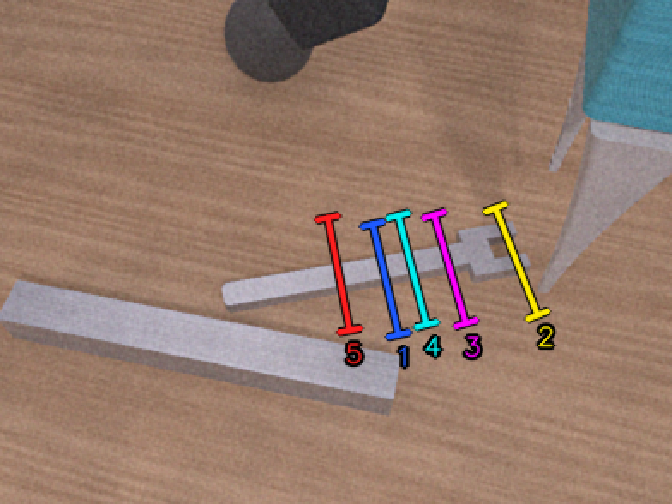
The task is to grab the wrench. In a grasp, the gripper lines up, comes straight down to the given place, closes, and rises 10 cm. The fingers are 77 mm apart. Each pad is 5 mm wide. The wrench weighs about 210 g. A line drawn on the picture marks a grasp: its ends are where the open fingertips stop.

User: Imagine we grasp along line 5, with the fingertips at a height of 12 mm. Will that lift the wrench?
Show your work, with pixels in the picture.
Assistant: Open fingertips: [327, 217] and [349, 330]
Way in: clear.
Between the pads: nothing. They close 3 mm short of it.
Answer: No
